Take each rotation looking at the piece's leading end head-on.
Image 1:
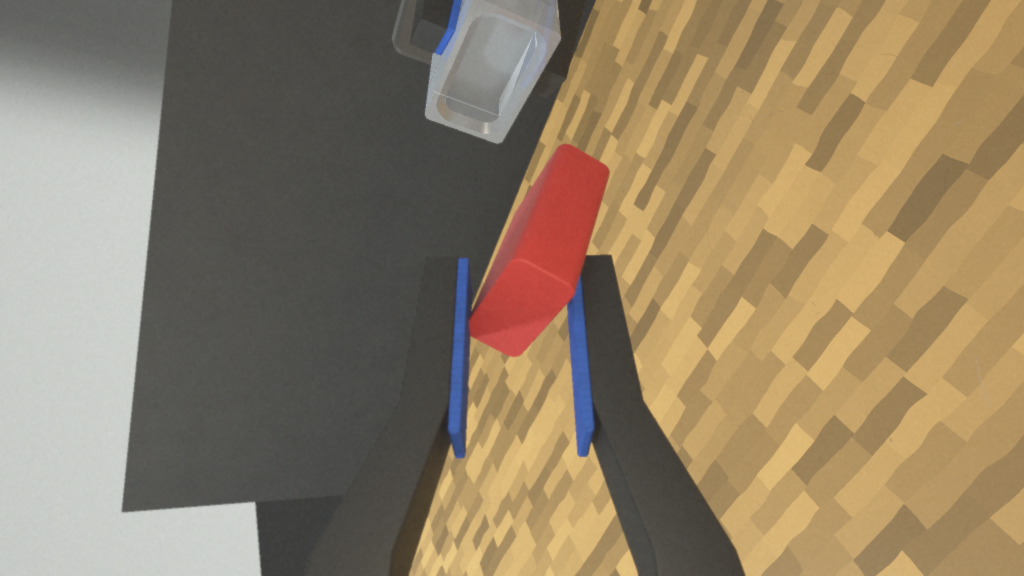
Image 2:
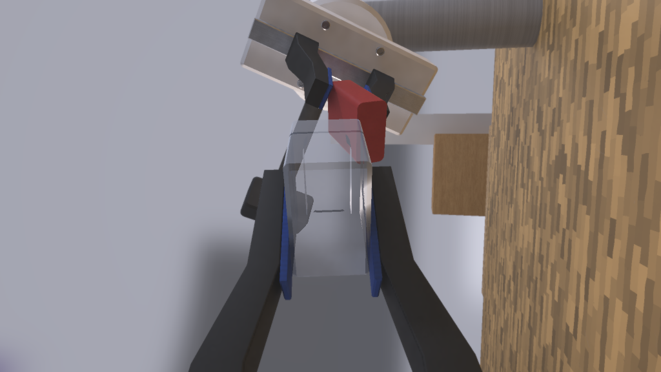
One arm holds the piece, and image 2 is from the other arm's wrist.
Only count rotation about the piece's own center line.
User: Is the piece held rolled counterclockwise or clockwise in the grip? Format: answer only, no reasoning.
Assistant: Counterclockwise

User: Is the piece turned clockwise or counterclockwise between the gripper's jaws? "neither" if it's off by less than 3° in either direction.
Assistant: Counterclockwise

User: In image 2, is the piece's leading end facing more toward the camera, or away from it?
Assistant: Toward
